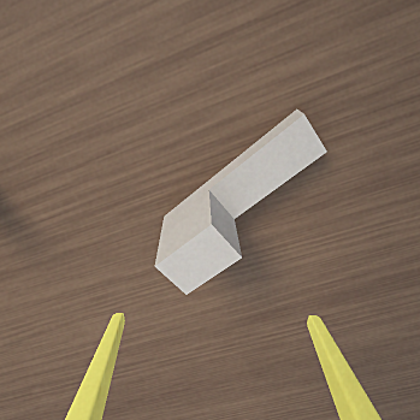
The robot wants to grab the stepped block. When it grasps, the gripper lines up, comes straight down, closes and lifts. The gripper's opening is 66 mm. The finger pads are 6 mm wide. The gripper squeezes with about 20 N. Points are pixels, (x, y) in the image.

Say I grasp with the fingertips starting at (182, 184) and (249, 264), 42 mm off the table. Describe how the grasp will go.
It's held firmly, and lifts cleanly.
